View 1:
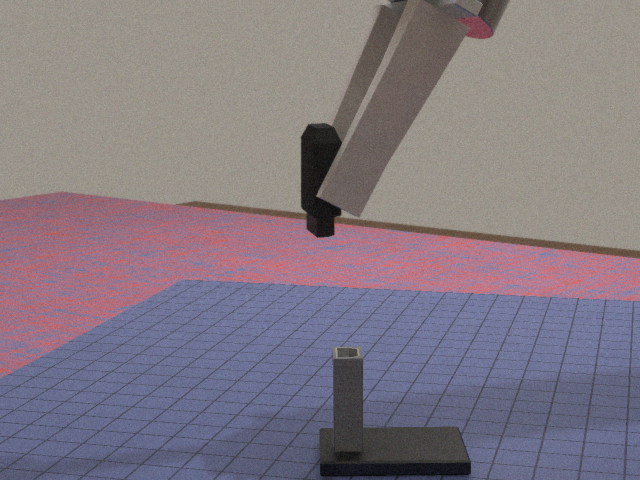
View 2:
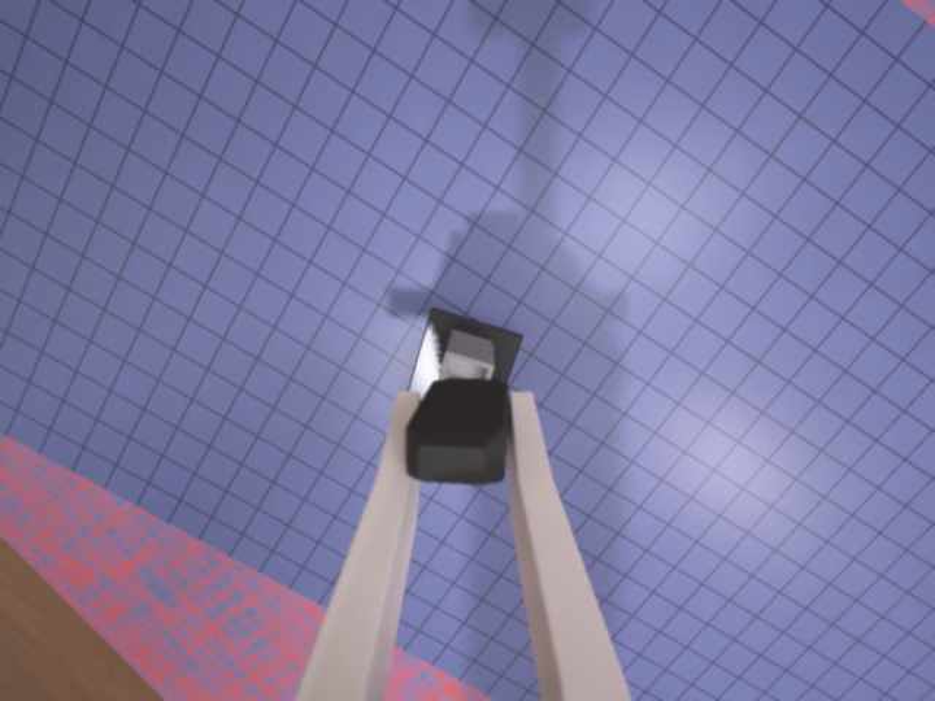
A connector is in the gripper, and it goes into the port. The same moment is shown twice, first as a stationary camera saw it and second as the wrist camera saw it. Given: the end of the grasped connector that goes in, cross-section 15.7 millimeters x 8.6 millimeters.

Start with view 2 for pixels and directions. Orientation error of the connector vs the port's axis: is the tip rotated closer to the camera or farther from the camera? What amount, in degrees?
0°
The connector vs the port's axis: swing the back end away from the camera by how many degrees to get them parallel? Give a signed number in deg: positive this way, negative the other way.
0
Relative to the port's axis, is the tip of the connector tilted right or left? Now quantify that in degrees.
Right, 4°
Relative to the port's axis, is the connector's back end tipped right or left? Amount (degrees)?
Left, 4°
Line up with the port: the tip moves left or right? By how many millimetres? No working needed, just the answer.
Left, 2.9 mm
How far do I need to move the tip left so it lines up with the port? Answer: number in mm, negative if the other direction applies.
2.9
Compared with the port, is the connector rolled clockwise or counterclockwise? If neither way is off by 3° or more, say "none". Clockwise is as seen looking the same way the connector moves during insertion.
Counterclockwise
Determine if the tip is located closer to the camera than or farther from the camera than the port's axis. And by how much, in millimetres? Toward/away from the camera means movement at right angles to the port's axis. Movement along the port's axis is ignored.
Closer, 10.7 mm
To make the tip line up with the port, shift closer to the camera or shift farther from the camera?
Farther
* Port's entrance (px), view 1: (347, 352)
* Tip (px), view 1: (321, 233)
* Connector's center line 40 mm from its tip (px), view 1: (321, 141)
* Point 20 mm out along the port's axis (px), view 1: (347, 308)
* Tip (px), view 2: (472, 392)
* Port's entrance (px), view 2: (465, 373)
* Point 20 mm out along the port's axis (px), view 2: (463, 389)
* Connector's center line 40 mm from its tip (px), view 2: (455, 450)
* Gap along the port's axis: 53.6 mm
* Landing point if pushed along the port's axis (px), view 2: (475, 348)
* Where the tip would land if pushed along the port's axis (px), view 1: (322, 352)
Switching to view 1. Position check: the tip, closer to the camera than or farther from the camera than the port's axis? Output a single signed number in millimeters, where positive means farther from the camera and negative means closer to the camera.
0.5
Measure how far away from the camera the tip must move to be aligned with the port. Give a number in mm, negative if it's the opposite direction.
-0.5
